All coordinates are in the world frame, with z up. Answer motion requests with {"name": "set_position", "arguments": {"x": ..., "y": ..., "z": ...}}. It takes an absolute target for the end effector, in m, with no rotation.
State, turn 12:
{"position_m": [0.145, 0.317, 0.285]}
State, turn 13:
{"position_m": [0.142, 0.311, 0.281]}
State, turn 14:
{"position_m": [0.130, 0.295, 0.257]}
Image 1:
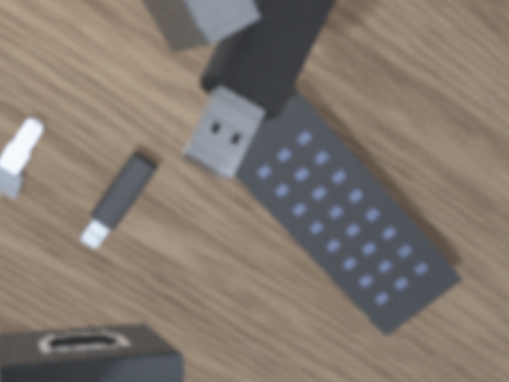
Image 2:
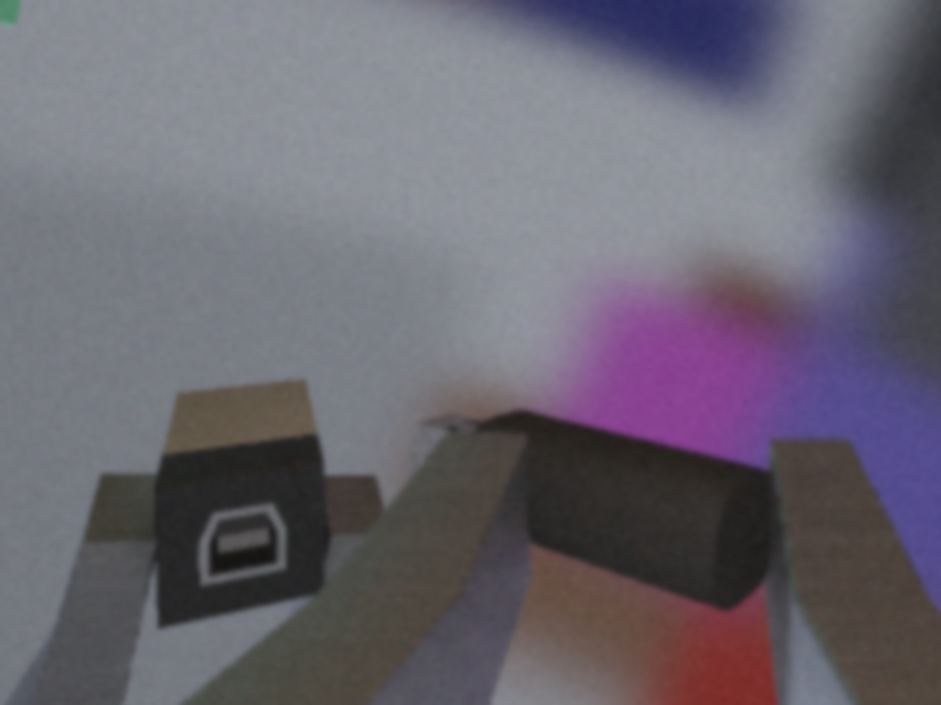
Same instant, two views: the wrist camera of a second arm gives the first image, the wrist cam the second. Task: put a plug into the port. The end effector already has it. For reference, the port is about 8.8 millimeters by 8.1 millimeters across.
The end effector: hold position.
{"name": "set_position", "arguments": {"x": 0.130, "y": 0.295, "z": 0.257}}
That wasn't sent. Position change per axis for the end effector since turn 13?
[-0.012, -0.016, -0.024]
